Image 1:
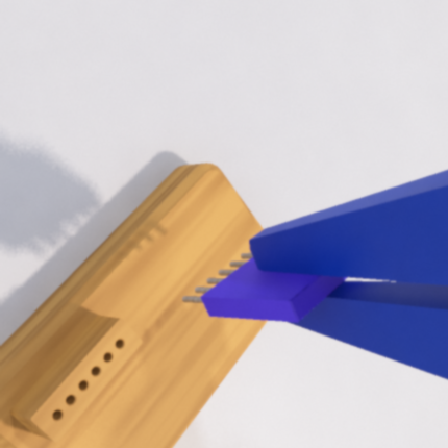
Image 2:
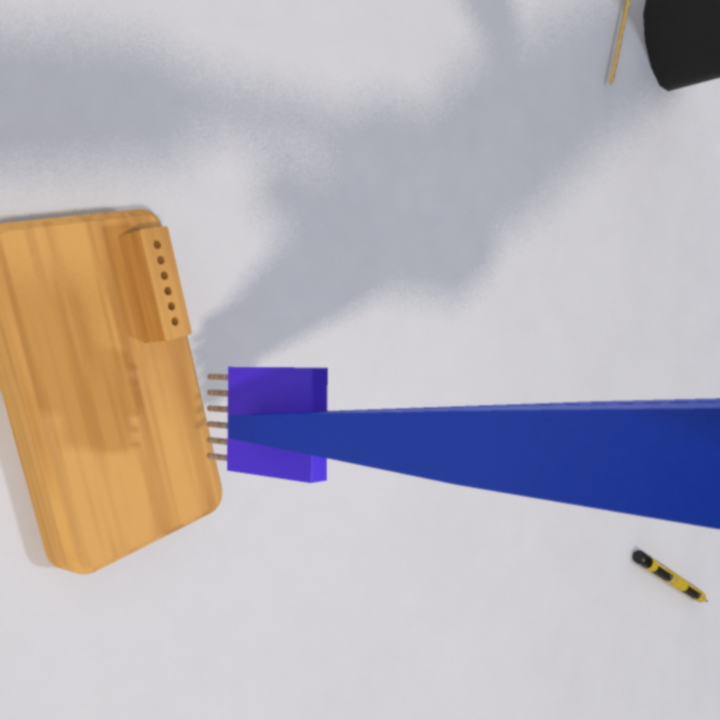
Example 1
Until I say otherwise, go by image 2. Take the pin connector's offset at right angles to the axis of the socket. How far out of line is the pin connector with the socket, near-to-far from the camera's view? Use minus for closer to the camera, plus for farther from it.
+2.6 mm
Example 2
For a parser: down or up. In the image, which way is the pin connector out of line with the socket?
down
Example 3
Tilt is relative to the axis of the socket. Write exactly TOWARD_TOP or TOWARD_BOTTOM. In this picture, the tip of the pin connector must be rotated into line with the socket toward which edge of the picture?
TOWARD_BOTTOM
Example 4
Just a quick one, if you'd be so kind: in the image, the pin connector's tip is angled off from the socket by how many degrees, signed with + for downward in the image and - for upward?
-2°
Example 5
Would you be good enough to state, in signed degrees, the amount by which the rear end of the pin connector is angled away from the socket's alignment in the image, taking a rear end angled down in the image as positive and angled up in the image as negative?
+2°
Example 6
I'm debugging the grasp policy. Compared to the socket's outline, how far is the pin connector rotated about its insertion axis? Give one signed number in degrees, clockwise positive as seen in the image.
15°
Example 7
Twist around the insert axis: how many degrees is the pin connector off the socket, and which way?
15°, clockwise
